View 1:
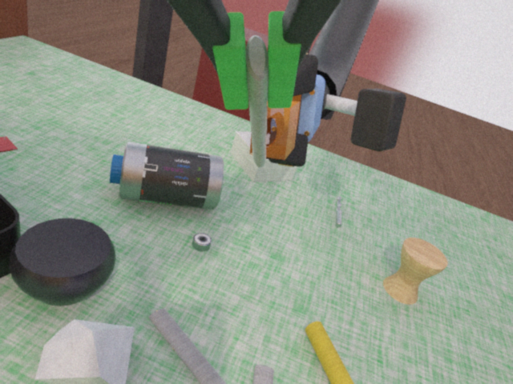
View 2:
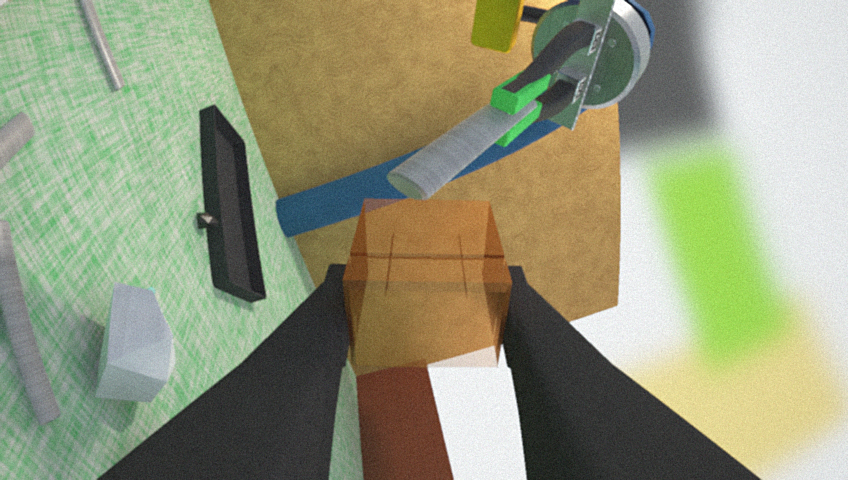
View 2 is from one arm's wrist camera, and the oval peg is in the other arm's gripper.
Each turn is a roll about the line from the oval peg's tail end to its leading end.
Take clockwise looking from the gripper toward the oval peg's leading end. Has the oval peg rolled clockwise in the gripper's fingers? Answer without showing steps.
no
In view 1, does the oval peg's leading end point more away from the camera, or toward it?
away
